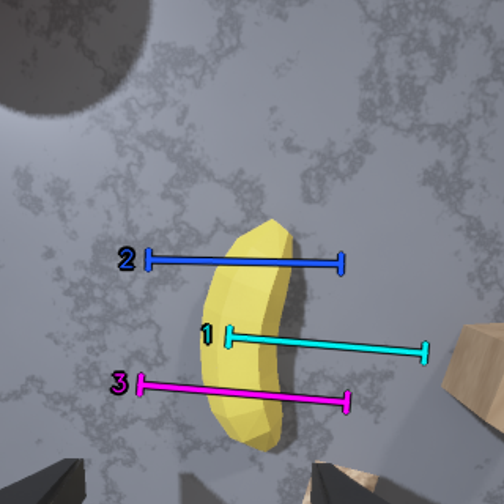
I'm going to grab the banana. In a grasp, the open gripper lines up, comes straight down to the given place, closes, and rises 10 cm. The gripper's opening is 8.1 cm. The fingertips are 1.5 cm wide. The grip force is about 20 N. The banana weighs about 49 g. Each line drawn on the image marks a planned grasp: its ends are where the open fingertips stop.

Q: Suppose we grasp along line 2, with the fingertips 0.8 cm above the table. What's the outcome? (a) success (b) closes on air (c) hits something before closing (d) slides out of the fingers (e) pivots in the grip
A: a
